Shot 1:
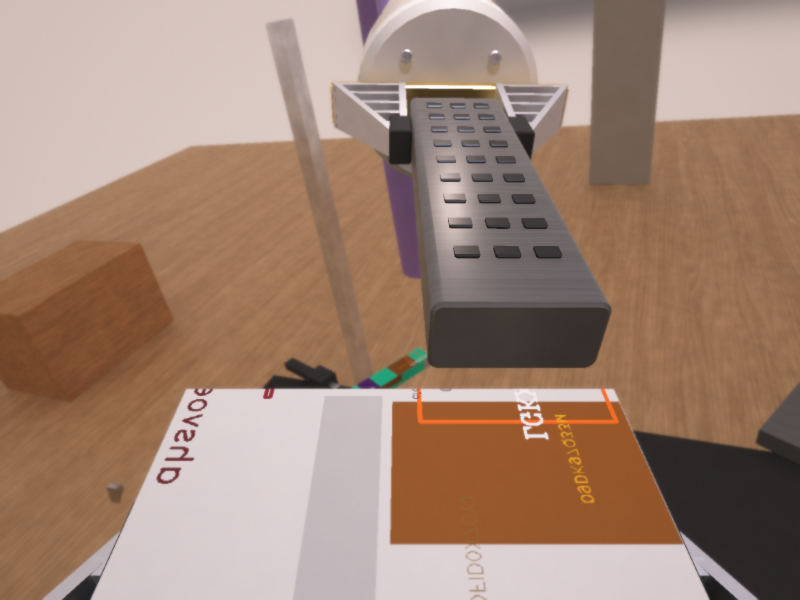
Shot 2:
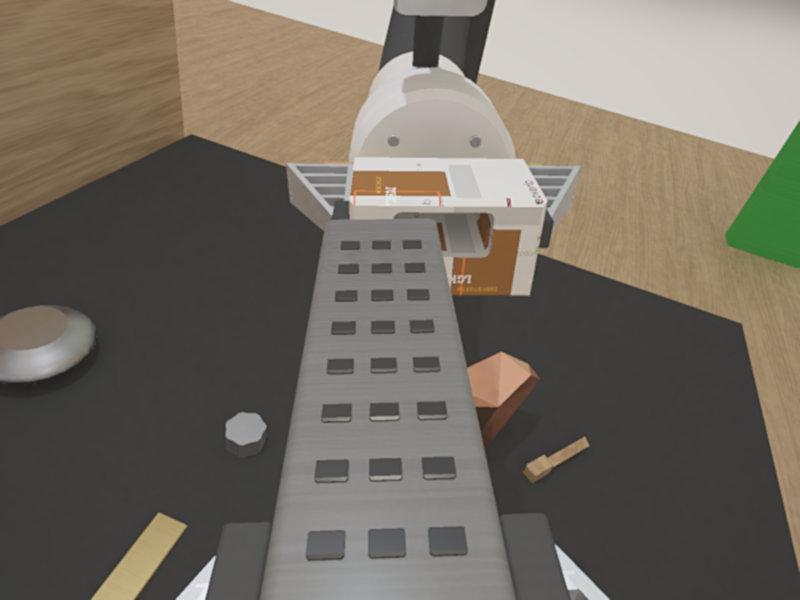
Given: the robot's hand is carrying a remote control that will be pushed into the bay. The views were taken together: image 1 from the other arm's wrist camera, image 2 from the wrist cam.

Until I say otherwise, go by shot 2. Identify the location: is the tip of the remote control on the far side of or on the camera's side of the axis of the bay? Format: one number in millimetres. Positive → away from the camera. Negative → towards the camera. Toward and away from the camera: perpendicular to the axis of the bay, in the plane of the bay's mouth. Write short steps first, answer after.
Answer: Shot 2: tip at (381, 242), bay at (442, 235)
Shot 1: tip at (517, 339), bay at (407, 434)
Let g be the gap along the axis, d the offset away from shot 2's camera, and s the offset to the right in shot 2
s ≈ -19.4 mm
In shot 2 it looks -1.3 mm out along the axis: 0.48 g + 0.87 d + 0.1 s = -1.3
In shot 1 it looks 16.8 mm out along the axis: 0.76 g - 0.64 d + 0.08 s = 16.8
Solving: g = 16.9 mm, d = -8.6 mm
Answer: -8.6
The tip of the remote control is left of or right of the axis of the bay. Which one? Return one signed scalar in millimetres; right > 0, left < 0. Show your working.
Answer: Tip at (381, 242), bay at (442, 235)
Gap along the axis ≈ 16.9 mm
Pushed straight in, it lands at (381, 217)
Its miss has a component of 59.2 px left
Scale that way ≈ 3.05 px/mm
Offset = 59.2 / 3.05 = 19.4 mm
Answer: -19.4
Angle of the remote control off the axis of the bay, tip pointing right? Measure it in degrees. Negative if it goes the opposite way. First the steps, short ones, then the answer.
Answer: Tip at (381, 242)
50 mm back along its center line: (383, 348)
If it were straight, that would be at (379, 352)
The difference has a component of 4.1 px right
At about 4.51 px/mm, that's 4.1 / 4.51 = 0.9 mm
Its rear end leans asin(0.9 / 50) = 1° that way, so its tip points left
Answer: -1
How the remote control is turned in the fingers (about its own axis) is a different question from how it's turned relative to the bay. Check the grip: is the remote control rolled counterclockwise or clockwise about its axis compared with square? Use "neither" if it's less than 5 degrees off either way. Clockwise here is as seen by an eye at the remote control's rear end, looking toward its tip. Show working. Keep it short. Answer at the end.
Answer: Across its tip, its midline runs from (329, 243) to (433, 241)
Square in the fingers, that would run from (329, 243) to (433, 241)
So it's rolled about 0°
Answer: neither
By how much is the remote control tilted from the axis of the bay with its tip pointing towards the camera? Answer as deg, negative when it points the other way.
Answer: -1
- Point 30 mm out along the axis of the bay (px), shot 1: (406, 323)
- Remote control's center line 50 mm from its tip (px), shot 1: (480, 212)
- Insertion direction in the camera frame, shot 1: [0.00, 0.58, -0.82]
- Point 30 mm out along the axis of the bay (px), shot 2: (451, 285)
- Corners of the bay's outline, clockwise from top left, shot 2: (393, 212), (495, 212), (489, 257), (392, 256)
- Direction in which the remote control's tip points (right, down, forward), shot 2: [-0.04, -0.56, 0.83]
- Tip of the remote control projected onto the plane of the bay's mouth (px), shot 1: (536, 407)
